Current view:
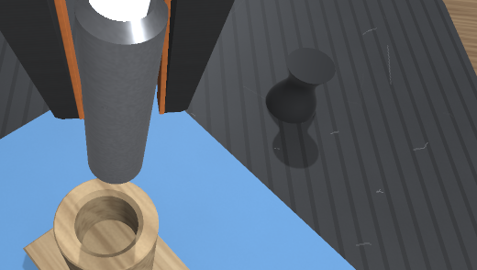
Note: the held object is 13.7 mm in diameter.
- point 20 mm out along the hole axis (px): (99, 183)
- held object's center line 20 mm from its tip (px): (117, 114)
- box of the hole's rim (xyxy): [73, 193, 138, 252]
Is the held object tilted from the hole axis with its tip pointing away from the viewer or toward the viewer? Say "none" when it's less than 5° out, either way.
none
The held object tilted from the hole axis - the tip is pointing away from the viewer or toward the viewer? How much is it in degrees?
4° away
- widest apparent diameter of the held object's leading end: 38 px
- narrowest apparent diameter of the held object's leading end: 33 px
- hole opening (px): (106, 222)
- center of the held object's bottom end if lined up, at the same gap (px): (104, 208)
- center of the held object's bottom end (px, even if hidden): (115, 163)
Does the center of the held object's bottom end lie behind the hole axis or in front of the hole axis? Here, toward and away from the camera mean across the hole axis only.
behind
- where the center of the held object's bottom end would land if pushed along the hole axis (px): (116, 179)
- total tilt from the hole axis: 5°
